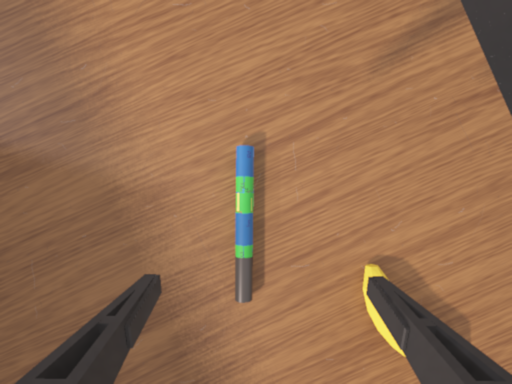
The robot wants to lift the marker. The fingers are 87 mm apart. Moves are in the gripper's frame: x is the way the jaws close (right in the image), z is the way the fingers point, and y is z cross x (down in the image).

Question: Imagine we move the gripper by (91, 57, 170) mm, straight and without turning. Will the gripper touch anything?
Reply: Yes

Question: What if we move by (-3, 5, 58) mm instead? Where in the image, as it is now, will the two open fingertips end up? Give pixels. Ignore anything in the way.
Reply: (187, 237) and (325, 238)

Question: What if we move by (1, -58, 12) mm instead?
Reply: (161, 141) and (373, 144)

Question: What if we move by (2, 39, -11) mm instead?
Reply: (165, 378) and (371, 379)

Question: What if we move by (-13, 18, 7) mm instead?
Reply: (140, 308) and (327, 309)

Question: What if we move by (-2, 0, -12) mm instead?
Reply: (146, 301) and (374, 303)

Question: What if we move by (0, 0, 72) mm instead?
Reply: (195, 220) and (325, 222)
